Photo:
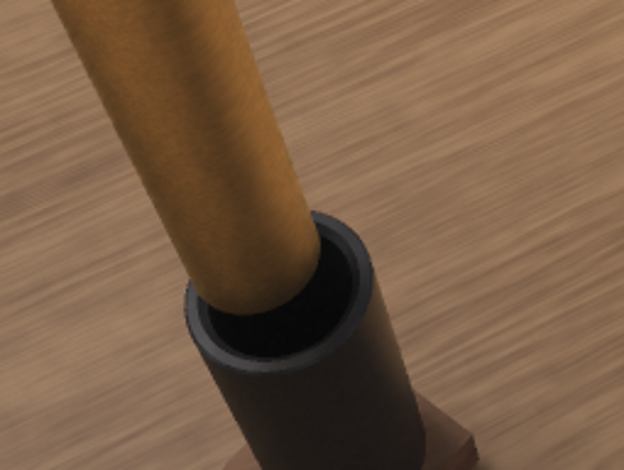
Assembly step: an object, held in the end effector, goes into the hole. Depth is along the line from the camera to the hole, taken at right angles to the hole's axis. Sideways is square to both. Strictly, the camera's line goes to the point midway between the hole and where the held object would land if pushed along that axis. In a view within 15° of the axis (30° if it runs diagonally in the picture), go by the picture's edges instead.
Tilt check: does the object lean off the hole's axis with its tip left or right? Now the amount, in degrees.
0°
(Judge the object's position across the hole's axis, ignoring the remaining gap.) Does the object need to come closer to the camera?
Yes.
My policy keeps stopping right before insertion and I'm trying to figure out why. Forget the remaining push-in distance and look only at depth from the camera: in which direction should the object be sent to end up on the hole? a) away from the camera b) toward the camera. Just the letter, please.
b
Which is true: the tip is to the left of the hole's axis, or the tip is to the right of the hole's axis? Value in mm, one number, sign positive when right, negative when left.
-1.1
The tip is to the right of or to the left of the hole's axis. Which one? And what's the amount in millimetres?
left, 1.1 mm
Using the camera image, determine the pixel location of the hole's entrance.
(279, 287)
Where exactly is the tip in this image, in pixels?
(257, 260)
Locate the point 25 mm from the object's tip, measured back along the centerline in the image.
(211, 153)
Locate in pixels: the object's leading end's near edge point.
(275, 304)
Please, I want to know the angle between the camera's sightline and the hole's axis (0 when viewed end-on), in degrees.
31°
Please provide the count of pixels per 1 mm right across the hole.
8.3
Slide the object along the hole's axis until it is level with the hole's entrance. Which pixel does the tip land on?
(262, 271)
